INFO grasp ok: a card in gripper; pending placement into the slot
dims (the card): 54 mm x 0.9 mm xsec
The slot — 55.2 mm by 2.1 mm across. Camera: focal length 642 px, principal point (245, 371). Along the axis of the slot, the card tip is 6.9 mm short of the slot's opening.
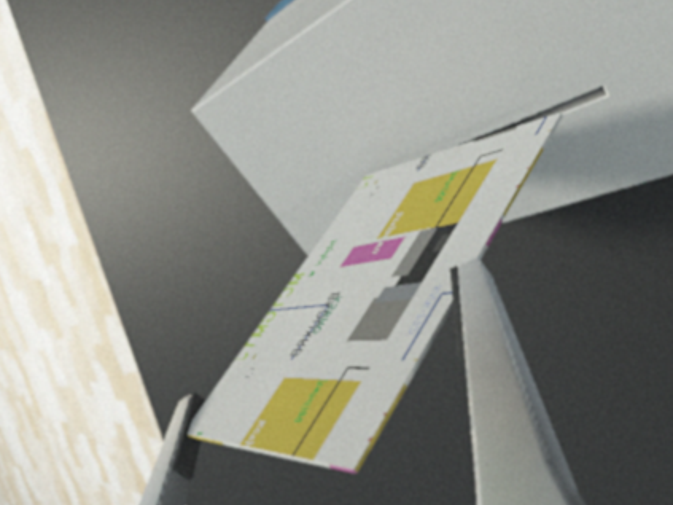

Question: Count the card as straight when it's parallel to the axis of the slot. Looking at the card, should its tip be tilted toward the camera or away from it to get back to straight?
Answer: away

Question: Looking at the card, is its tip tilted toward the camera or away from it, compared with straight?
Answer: toward

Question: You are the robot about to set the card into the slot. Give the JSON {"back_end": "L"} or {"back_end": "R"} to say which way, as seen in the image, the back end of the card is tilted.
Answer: {"back_end": "L"}

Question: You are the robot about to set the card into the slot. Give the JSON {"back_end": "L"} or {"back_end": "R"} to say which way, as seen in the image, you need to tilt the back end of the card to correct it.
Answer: {"back_end": "R"}

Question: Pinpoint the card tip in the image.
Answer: (450, 149)

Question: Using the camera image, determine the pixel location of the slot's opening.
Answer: (480, 141)

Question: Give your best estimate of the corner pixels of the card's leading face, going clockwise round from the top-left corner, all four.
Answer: (369, 173), (554, 113), (556, 117), (371, 176)

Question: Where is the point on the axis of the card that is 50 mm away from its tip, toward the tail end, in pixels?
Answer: (346, 308)

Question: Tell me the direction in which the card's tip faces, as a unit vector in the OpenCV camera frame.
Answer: [0.54, -0.77, 0.34]

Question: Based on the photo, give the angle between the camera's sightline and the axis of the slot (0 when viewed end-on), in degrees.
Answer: 36°

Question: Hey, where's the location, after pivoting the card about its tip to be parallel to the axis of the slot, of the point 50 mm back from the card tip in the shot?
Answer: (372, 302)

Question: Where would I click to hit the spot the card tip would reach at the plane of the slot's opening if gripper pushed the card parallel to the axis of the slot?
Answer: (459, 132)
